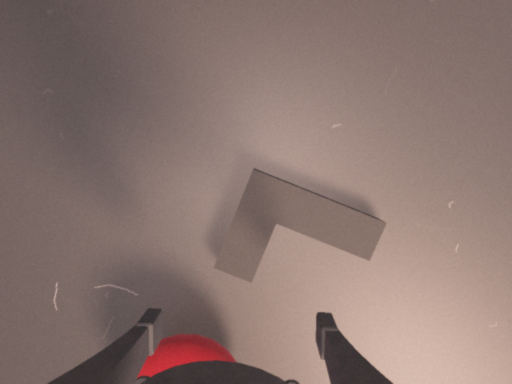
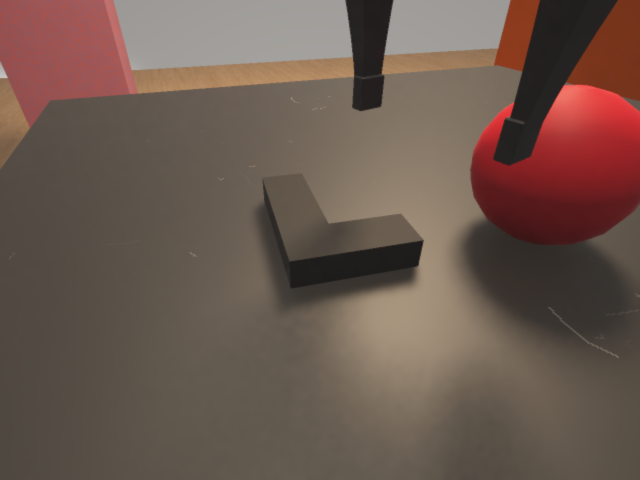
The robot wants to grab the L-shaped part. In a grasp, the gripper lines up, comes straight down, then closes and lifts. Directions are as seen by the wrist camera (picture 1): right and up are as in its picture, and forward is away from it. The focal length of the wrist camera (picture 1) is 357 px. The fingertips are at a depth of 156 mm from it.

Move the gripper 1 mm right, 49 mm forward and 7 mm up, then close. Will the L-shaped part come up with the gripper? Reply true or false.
false

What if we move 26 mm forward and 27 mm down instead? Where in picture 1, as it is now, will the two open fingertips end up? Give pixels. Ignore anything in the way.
(176, 357) and (307, 361)

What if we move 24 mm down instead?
(162, 377) and (315, 381)

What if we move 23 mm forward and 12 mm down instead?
(174, 329) and (308, 332)

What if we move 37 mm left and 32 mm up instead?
(78, 249) and (230, 252)

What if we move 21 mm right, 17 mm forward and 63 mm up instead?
(215, 181) and (353, 183)

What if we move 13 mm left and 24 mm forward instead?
(149, 305) and (282, 308)

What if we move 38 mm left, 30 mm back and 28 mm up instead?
(35, 276) and (223, 280)
